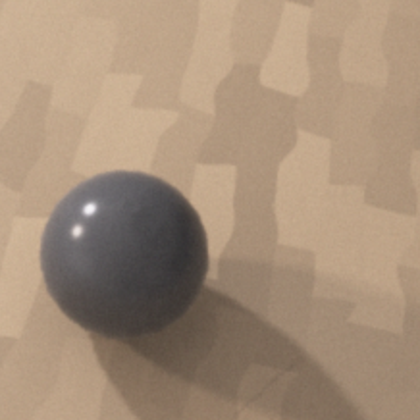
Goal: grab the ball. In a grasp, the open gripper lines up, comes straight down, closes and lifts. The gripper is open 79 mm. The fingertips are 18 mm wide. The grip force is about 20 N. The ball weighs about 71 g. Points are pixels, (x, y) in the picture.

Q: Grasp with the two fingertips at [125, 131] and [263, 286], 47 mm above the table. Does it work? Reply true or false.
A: false
